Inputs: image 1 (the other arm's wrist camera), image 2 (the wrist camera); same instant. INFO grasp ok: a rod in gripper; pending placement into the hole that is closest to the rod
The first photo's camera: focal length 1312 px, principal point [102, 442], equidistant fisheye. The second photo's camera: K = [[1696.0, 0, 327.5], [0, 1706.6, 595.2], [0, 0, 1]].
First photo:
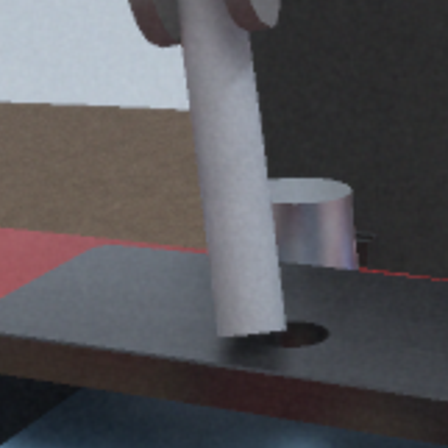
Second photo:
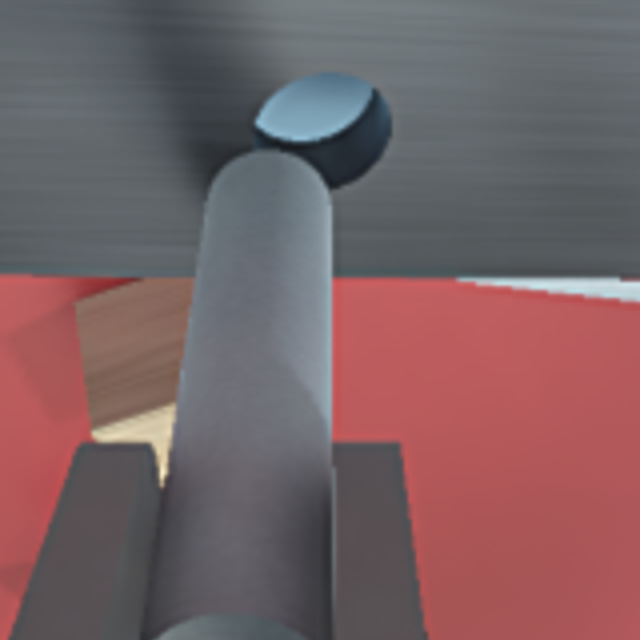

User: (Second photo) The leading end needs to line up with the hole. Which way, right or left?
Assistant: Right

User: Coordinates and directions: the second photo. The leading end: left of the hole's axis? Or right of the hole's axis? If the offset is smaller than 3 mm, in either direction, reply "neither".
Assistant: Left

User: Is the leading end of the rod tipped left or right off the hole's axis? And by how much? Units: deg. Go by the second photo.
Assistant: Right, 6°

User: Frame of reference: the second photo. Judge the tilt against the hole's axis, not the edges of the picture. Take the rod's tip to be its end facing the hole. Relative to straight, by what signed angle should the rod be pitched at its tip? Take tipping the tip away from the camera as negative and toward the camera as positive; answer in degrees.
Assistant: +19°

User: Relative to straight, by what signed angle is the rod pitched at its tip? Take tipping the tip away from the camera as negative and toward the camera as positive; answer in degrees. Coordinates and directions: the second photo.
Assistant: -19°

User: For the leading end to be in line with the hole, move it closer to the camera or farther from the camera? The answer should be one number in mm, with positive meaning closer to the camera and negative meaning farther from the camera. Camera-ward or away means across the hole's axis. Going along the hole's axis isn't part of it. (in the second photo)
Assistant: 4.6

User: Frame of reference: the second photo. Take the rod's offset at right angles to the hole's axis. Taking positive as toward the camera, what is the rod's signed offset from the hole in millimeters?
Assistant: -4.6 mm
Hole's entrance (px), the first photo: [292, 334]
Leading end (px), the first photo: [252, 333]
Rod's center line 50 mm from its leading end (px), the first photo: [211, 9]
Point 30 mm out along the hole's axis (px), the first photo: [287, 143]
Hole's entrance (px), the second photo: [323, 134]
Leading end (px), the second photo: [269, 211]
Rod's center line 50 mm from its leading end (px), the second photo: [244, 539]
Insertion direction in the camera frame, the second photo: [-0.18, -0.77, 0.61]
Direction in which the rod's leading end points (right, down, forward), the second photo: [0.00, -0.57, 0.82]
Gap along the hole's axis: 1.9 mm
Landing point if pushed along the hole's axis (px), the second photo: [265, 197]
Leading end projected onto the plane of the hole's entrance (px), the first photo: [252, 344]

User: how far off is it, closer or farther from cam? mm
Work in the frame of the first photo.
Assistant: closer, 4.3 mm

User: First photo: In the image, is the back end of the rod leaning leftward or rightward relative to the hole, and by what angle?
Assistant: Leftward, 5°

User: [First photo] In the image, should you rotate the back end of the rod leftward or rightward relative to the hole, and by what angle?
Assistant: Rightward, 5°
